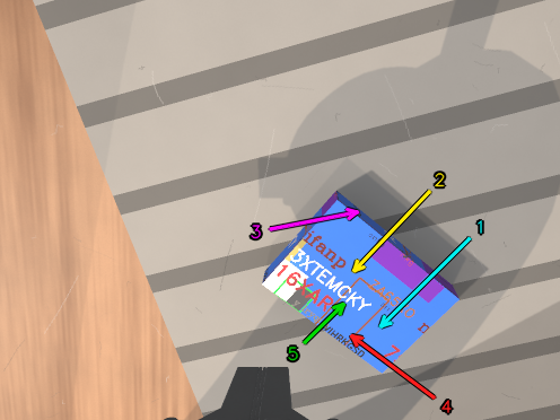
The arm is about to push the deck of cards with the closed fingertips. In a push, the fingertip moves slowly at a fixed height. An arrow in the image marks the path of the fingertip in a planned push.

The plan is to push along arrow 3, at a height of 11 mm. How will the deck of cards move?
It slides, and turns clockwise by about 30° (seen from above).
